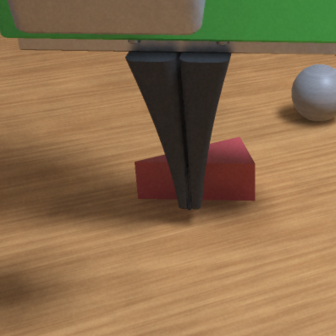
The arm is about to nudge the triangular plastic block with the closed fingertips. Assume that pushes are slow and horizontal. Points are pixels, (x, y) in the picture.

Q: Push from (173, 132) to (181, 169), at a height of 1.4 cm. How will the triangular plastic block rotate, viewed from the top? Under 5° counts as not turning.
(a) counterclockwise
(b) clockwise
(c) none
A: a
